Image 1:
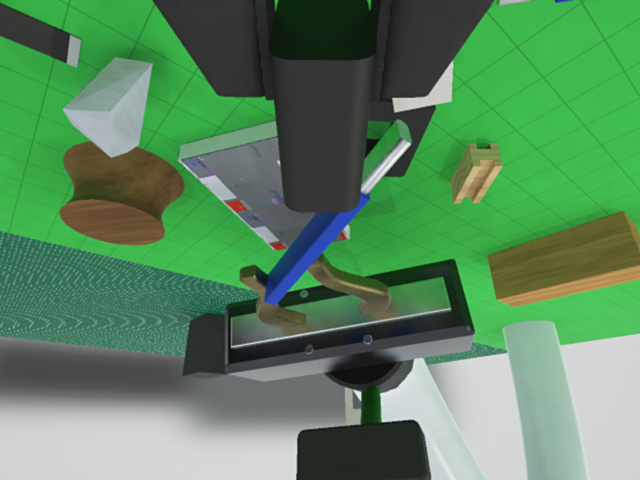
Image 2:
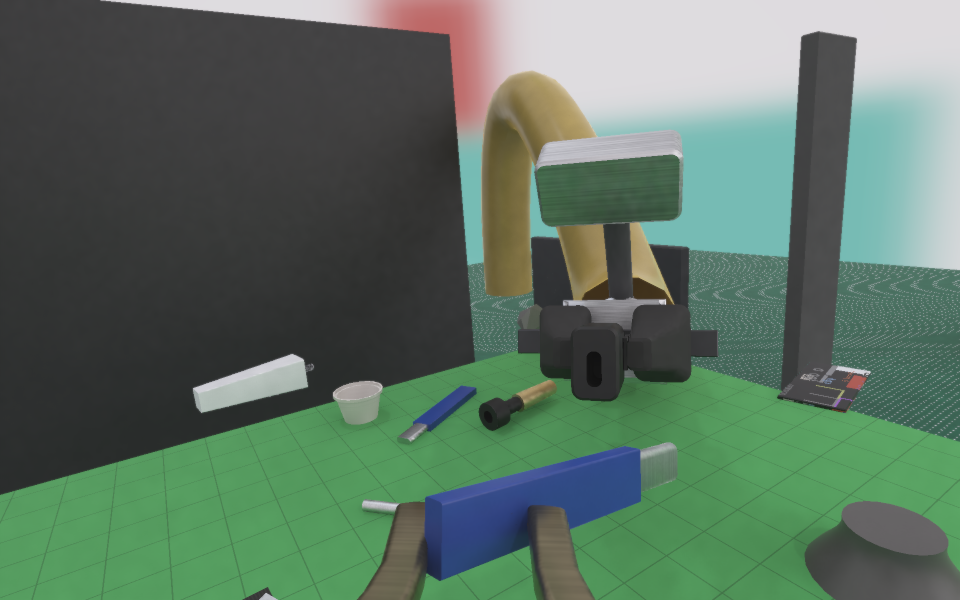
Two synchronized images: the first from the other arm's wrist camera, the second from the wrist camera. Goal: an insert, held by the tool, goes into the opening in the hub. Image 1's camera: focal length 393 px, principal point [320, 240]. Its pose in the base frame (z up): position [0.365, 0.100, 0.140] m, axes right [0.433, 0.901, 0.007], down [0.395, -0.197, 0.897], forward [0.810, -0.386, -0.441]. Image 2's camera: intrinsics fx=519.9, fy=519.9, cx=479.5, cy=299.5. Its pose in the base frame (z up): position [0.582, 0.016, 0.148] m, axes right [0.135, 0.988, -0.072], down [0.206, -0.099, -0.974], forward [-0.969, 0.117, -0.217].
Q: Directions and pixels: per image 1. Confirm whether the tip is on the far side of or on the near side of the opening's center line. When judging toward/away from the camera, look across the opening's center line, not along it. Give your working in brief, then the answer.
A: Tip at [404, 131], opening at [321, 169]
Gap along the axis ≈ 7.7 mm
Pushed straight in, it lands at [409, 105]
Its miss has a component of 70.7 px to the far side
Scale that way ≈ 2.49 px/mm
Offset = 70.7 / 2.49 = 28.4 mm
Answer: Far side
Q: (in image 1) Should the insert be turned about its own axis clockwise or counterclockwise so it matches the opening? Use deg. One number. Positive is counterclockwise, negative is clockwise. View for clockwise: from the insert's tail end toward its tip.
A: -1
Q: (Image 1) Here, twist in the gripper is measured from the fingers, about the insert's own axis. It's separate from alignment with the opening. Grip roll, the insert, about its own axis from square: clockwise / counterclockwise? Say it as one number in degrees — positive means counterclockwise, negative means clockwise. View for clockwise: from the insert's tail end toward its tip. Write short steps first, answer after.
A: Across its tip, its midline runs from [398, 127] to [410, 134]
Square in the fingers, that would run from [398, 127] to [409, 134]
So it's rolled about 1° counterclockwise
Answer: 1
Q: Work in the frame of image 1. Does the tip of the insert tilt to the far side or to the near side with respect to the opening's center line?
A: Far side
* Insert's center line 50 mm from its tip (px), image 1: [315, 237]
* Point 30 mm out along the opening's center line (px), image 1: [321, 253]
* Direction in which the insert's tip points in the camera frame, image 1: [0.50, -0.58, -0.64]
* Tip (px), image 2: [670, 461]
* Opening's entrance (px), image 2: [594, 369]
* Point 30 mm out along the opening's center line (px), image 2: [582, 383]
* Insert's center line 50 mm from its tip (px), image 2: [561, 496]
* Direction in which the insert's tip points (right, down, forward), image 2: [0.75, 0.04, 0.66]
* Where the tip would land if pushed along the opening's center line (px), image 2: [670, 453]
